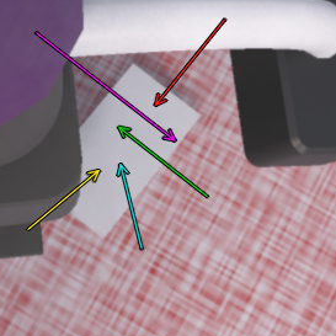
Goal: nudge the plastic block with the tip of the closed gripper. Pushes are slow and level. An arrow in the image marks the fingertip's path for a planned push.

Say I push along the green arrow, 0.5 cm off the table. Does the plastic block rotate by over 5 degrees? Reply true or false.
true
